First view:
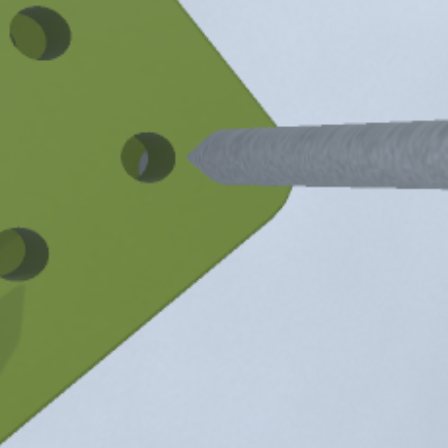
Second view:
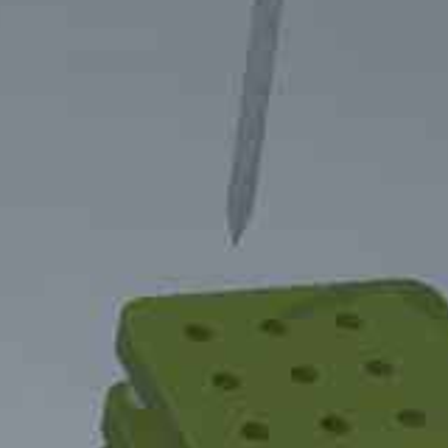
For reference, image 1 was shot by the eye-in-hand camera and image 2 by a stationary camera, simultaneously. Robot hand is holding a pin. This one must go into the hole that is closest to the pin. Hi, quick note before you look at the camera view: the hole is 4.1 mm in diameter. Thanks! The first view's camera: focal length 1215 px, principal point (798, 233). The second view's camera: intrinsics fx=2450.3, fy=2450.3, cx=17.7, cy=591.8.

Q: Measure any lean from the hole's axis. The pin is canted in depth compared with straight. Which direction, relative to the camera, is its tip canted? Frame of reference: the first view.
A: Toward the camera

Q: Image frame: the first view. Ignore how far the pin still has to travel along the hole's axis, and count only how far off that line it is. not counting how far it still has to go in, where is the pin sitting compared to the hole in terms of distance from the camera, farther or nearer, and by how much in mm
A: nearer, 2.6 mm

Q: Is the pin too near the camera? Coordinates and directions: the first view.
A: Yes
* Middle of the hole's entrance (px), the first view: (148, 157)
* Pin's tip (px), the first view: (190, 157)
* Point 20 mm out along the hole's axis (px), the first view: (251, 156)
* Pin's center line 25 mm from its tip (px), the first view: (384, 155)
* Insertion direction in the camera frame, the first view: [-0.72, -0.04, 0.69]
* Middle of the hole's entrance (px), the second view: (198, 333)
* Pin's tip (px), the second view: (234, 243)
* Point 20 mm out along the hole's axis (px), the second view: (221, 215)
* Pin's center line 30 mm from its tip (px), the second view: (261, 49)
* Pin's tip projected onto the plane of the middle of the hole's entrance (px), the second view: (215, 338)
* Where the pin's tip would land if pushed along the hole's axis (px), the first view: (113, 158)

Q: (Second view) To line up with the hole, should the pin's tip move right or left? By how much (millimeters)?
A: Left, 2.6 mm
